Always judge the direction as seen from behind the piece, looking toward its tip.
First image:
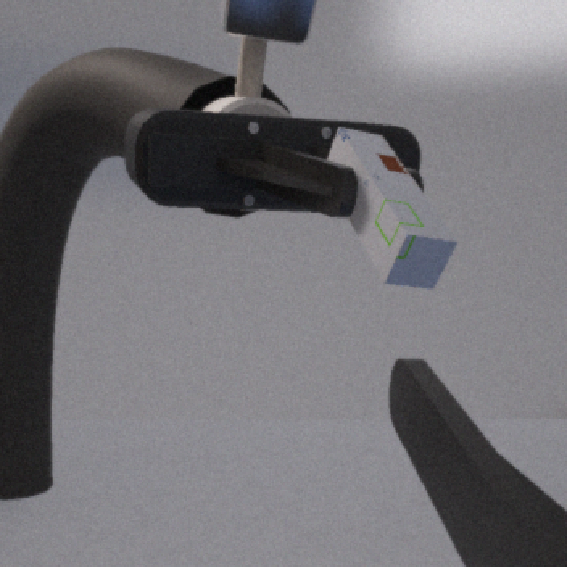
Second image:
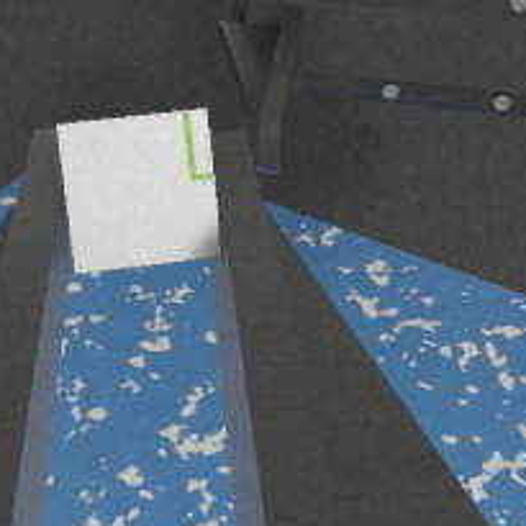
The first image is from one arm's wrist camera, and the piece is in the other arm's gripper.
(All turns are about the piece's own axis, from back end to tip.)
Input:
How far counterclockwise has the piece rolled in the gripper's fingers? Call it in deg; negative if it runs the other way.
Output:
7
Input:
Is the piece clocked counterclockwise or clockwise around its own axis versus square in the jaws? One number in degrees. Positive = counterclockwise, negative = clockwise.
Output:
7
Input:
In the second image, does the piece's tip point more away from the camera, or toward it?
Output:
away
